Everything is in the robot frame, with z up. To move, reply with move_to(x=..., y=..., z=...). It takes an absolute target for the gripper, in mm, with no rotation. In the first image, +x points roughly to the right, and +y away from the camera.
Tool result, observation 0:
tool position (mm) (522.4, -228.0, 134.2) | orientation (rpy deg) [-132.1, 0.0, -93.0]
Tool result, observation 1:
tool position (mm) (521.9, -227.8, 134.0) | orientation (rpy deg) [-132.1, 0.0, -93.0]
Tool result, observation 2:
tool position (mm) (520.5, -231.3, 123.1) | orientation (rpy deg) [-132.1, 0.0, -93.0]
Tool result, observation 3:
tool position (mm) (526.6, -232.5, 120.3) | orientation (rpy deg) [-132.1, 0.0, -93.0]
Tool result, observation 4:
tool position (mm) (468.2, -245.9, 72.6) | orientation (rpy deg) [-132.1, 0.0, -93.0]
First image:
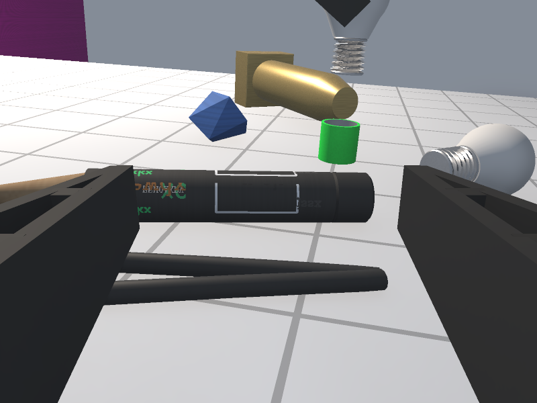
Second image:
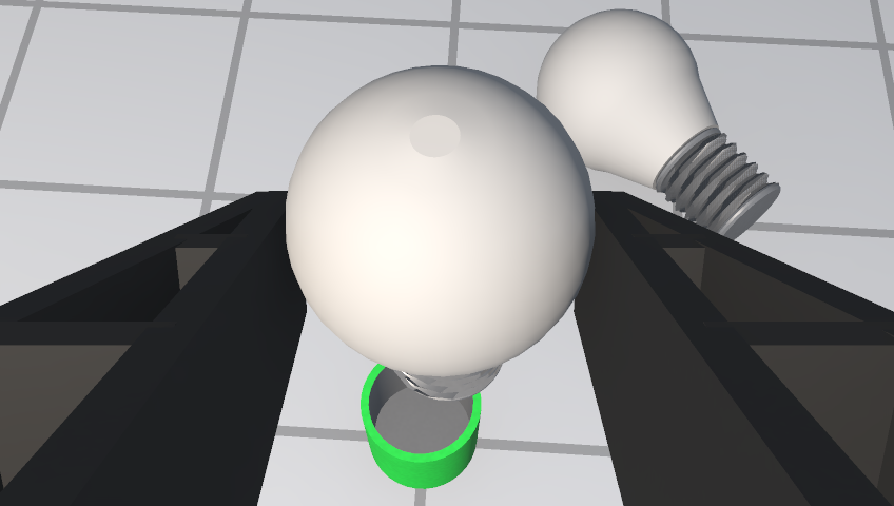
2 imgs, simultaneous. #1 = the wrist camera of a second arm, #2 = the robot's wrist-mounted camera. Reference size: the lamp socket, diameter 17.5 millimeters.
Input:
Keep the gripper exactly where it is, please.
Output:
move_to(x=468.2, y=-245.9, z=72.6)
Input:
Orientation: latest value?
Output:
[-132.1, 0.0, -93.0]
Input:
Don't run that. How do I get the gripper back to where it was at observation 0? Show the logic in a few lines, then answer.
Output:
Now at (468.2, -245.9, 72.6)
Move by (54.2, 17.9, 61.6)
x: 468.2 + 54.2 = 522.4
y: -245.9 + 17.9 = -228.0
z: 72.6 + 61.6 = 134.2
So: move_to(x=522.4, y=-228.0, z=134.2)
